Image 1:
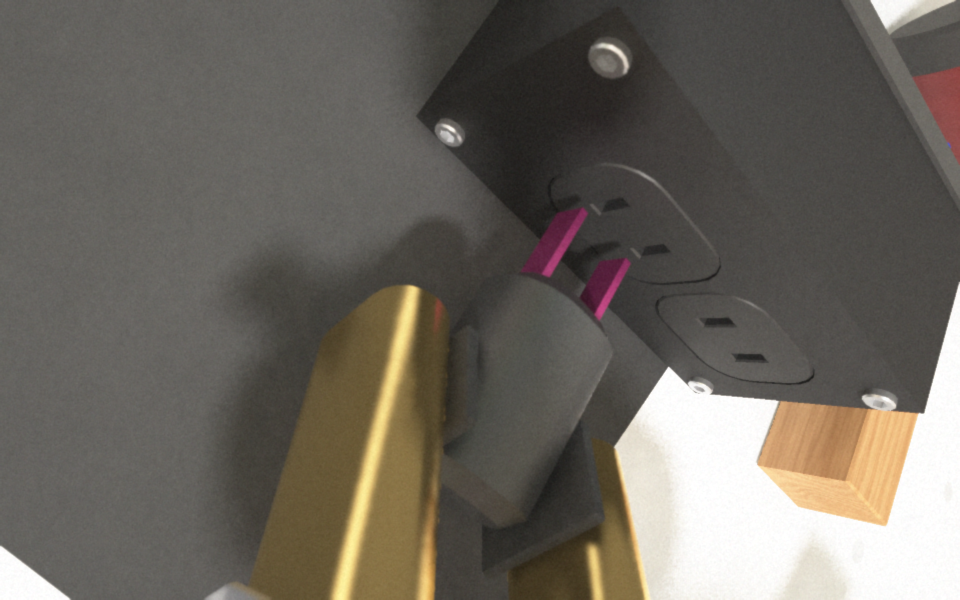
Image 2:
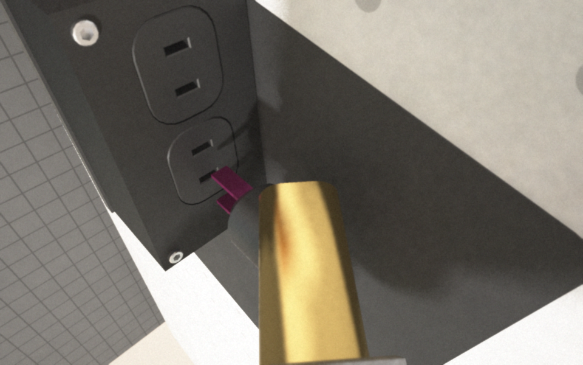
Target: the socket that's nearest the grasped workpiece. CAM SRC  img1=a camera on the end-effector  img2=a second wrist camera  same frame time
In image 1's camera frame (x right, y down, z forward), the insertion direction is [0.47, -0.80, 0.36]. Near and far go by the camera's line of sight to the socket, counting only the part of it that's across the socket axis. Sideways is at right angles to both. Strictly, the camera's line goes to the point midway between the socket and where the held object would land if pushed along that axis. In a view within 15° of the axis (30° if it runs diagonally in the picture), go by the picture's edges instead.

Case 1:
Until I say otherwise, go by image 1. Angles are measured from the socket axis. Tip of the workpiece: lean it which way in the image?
Left
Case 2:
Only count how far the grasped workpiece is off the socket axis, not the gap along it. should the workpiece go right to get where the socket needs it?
yes
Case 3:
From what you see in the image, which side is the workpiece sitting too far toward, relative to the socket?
The left
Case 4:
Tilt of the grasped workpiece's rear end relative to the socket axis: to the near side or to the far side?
Near side
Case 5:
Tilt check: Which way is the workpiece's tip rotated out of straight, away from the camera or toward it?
The tip is rotated 2° away from the camera.
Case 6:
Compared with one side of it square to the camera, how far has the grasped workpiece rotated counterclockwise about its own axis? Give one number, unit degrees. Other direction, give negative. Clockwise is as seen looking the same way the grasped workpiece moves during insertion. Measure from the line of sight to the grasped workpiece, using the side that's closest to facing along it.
-33
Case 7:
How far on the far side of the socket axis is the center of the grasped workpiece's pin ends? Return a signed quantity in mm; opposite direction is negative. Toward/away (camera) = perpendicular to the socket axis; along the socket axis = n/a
-3.2
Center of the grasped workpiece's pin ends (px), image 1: (595, 236)
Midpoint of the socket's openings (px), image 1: (631, 229)
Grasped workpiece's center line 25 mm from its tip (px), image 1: (527, 352)
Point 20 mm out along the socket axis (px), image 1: (585, 320)
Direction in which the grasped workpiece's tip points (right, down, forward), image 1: [0.50, -0.77, 0.39]
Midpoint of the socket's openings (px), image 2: (206, 162)
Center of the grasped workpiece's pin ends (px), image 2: (220, 184)
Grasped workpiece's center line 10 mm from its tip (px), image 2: (238, 200)
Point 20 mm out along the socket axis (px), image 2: (242, 192)
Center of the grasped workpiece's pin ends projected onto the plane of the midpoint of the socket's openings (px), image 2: (210, 174)
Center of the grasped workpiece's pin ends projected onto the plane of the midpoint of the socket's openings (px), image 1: (610, 208)
